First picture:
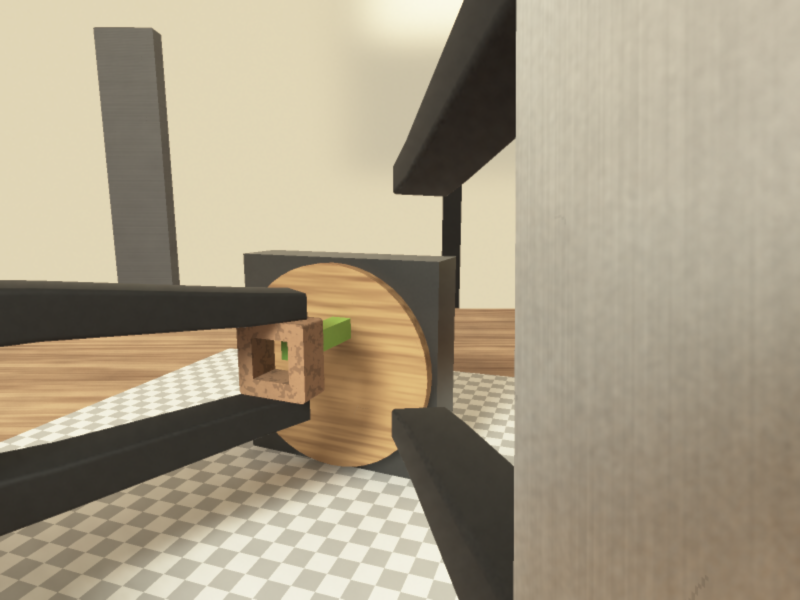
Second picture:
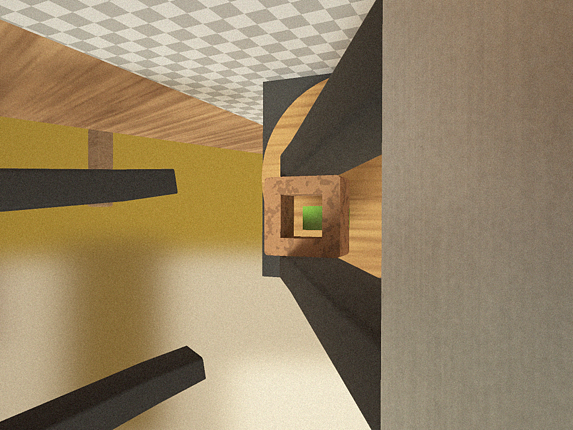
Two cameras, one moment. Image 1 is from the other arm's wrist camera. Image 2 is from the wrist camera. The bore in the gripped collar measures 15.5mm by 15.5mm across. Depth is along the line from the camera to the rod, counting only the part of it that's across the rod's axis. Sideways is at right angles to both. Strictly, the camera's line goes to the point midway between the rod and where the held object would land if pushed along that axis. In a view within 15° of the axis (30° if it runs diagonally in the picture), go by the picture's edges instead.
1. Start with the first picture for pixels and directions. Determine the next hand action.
It's lined up and straight, so push it straight on.
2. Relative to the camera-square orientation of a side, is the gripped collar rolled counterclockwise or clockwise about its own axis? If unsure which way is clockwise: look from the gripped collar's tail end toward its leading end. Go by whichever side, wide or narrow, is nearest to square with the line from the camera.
clockwise
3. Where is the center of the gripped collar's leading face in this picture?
(291,351)
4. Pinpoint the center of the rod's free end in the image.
(291,349)
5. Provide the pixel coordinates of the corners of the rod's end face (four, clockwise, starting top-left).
(280,336), (301,338), (301,362), (281,359)
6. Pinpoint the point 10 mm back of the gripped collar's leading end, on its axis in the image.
(275,358)
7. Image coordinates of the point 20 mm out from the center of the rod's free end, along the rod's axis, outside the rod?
(257,364)
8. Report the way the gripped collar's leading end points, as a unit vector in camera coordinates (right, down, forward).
[0.38, -0.16, 0.91]
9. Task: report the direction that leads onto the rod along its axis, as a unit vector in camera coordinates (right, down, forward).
[0.38, -0.16, 0.91]
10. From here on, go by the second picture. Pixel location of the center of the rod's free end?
(314,218)
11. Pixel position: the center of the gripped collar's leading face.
(312,216)
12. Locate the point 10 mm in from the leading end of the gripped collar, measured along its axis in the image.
(304,216)
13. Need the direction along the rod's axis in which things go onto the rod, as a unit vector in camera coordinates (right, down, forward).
[0.37, 0.00, 0.93]
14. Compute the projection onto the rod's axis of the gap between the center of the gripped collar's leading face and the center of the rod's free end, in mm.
0.2 mm
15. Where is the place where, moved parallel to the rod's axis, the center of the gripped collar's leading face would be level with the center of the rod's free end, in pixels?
(313,216)
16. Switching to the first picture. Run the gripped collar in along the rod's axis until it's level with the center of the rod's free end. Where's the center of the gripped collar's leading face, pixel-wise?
(292,351)
